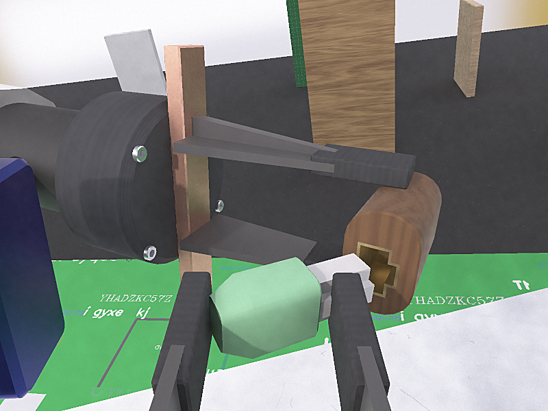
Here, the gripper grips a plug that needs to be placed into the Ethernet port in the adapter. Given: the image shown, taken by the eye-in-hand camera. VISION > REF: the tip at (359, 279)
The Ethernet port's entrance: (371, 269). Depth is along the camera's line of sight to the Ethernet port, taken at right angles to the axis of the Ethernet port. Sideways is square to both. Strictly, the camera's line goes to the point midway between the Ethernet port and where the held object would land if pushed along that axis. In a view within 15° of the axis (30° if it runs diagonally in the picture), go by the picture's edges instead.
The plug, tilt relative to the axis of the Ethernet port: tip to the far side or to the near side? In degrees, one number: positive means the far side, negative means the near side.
-15
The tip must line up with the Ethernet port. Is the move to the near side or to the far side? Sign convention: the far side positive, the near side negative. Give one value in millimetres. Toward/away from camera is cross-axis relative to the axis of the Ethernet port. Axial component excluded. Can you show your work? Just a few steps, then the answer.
Tip at (359, 279), Ethernet port at (371, 269)
Gap along the axis ≈ 3.9 mm
Pushed straight in, it lands at (364, 272)
Its miss has a component of 5.9 px to the far side
Scale that way ≈ 3.36 px/mm
Offset = 5.9 / 3.36 = 1.8 mm
=> -1.8
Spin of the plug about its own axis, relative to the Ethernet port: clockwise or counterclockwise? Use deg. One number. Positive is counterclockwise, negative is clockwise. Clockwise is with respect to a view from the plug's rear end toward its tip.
-4
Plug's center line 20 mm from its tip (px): (286, 302)
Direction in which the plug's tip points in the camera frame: [0.90, -0.18, 0.40]
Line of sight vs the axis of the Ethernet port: 32°
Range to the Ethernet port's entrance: 10.6 cm
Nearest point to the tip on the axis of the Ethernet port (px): (367, 277)
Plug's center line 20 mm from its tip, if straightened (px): (330, 327)
